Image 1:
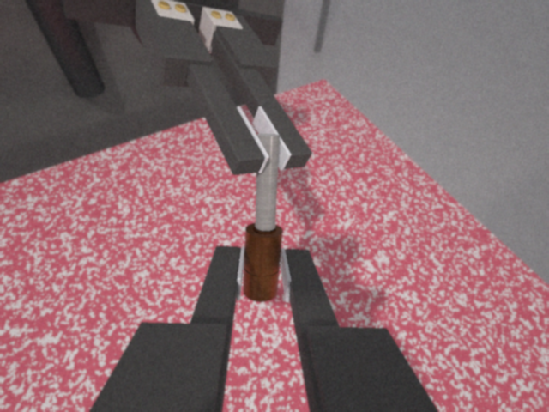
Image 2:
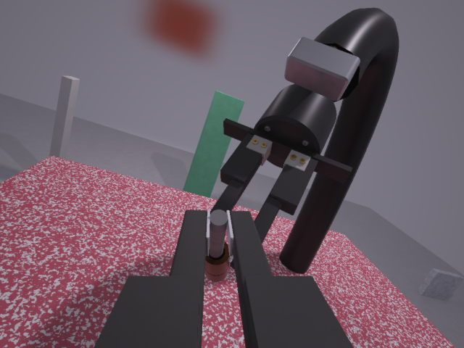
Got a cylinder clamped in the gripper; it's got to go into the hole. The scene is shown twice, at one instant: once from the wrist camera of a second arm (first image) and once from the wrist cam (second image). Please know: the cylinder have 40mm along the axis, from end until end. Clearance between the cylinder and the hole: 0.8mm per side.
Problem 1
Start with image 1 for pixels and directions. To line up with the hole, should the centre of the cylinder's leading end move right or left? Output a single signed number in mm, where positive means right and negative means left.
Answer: -0.4
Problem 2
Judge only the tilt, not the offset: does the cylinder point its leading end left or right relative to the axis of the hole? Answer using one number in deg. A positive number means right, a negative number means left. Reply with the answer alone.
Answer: 2
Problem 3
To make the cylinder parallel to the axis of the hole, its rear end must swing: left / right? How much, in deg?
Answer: 2 degrees right
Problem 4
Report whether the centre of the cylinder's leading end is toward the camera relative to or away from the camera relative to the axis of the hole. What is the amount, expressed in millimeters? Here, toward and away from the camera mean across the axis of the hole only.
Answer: 0.3 mm away
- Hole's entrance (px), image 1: (264, 229)
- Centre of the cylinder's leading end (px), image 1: (265, 226)
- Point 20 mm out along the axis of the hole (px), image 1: (267, 186)
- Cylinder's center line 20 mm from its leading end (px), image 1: (266, 183)
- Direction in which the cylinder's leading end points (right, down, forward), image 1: [-0.04, 0.93, 0.36]
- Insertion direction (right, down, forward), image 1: [-0.07, 0.94, 0.33]
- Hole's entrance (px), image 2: (216, 251)
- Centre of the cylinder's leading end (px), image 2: (215, 250)
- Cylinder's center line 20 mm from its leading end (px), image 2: (217, 235)
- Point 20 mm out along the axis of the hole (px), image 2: (216, 236)
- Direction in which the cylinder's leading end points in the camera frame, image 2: [-0.09, 0.64, 0.76]
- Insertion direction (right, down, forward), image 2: [-0.05, 0.64, 0.77]
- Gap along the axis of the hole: 1.5 mm
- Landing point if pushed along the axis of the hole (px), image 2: (215, 251)
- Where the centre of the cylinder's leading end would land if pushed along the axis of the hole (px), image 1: (265, 229)
